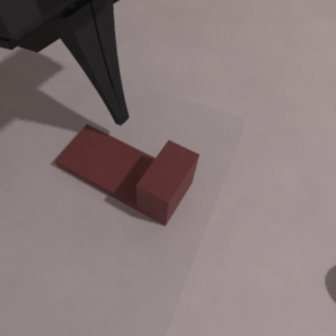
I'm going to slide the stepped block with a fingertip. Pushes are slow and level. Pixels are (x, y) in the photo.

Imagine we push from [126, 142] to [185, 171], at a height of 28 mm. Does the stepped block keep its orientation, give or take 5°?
No
